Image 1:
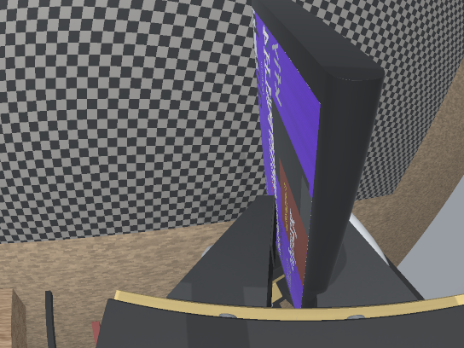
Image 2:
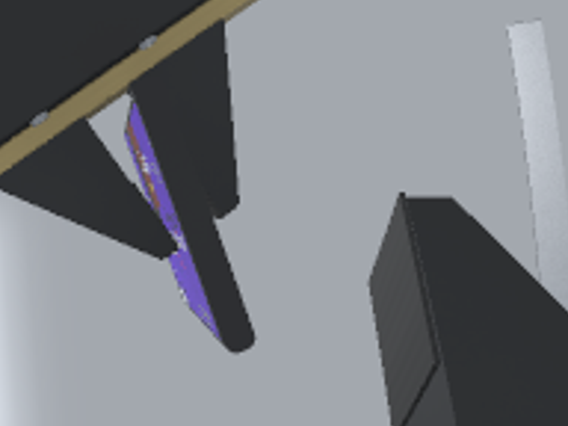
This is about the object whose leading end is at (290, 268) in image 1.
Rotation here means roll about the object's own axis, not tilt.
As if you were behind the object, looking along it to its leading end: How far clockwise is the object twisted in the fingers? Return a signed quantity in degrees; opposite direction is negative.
-16
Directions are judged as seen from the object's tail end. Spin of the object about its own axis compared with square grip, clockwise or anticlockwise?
anticlockwise
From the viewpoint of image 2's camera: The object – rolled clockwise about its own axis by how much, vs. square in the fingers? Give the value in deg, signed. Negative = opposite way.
+16
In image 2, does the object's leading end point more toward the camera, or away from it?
toward
